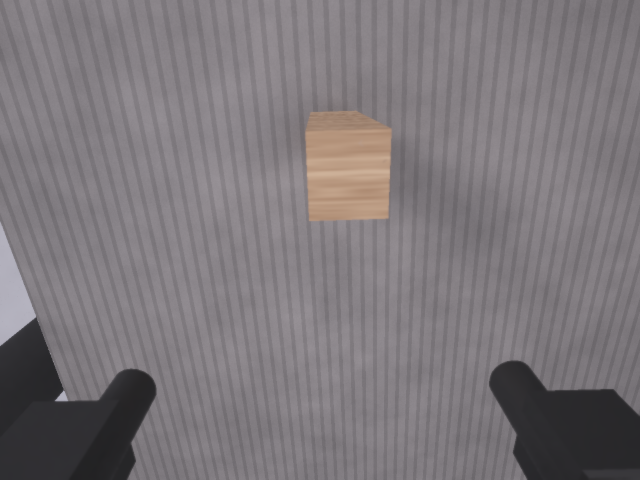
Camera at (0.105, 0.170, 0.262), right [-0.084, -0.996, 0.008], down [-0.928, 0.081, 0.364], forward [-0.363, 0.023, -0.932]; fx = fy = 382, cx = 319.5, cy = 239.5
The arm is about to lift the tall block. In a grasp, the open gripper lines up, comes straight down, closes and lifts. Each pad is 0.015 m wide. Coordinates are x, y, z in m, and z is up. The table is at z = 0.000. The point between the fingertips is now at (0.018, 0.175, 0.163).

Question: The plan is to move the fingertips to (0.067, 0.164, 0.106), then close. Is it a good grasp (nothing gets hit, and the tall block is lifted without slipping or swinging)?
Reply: Yes.

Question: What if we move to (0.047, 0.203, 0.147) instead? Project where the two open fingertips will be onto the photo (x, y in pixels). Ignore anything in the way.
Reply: (73, 288) and (391, 281)

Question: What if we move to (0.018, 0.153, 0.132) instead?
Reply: (243, 323) and (511, 317)
